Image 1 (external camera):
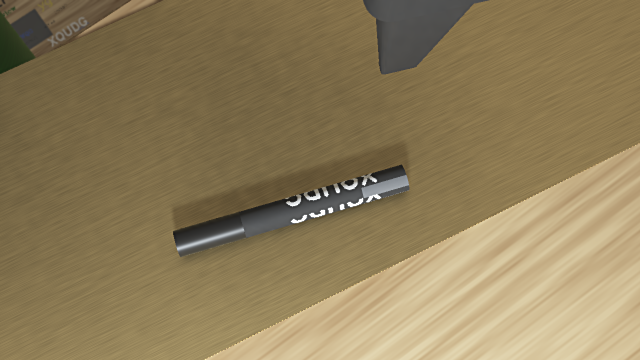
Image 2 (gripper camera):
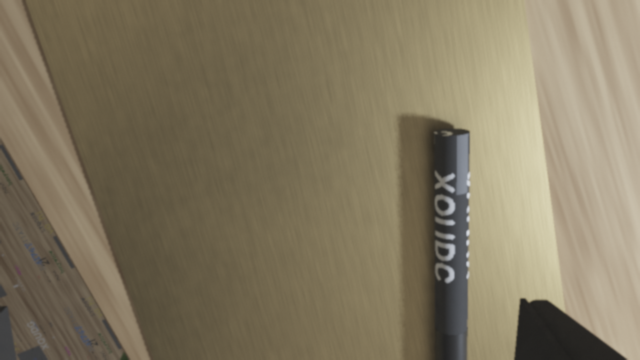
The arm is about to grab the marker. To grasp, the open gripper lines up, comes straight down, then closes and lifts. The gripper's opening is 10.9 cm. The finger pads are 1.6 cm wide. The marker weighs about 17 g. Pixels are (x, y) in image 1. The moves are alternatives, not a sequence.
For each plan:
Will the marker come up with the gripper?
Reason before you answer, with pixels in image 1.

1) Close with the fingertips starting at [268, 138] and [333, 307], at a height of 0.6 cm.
Way in: clear.
The fingers overlap it by 1.1 cm from their tips.
Width at the pads: 1.5 cm
Once gripped, the pads press on it head-on.
Weight: about 17 g
Center of mass: [291, 210], 0.3 cm horizontally from the middle of where it's gripped
The pads can hold that.
Answer: Yes

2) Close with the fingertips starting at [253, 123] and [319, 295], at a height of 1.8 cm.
Way in: clear.
Between the pads: nothing. They close 0.2 cm short of it.
Answer: No
